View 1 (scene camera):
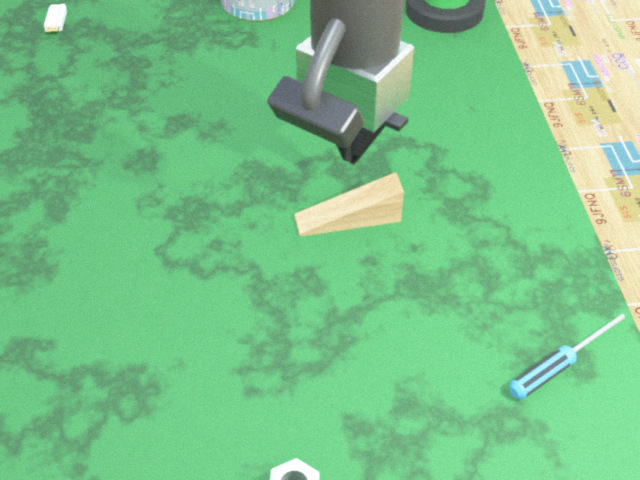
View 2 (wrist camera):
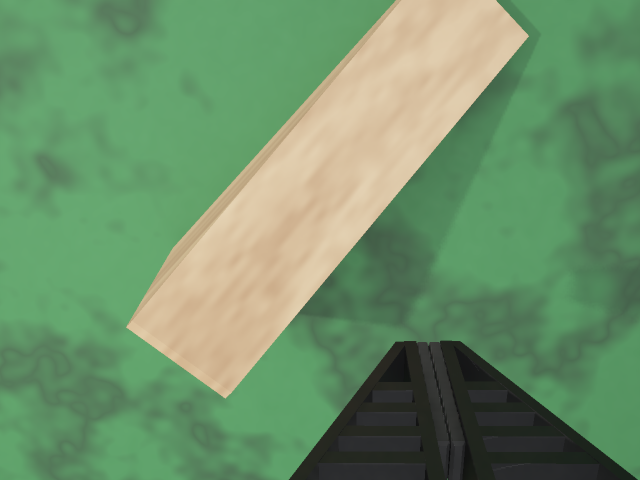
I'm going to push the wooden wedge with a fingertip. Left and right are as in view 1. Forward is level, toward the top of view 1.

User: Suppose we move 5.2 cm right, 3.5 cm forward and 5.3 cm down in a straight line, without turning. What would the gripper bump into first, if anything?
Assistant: The table
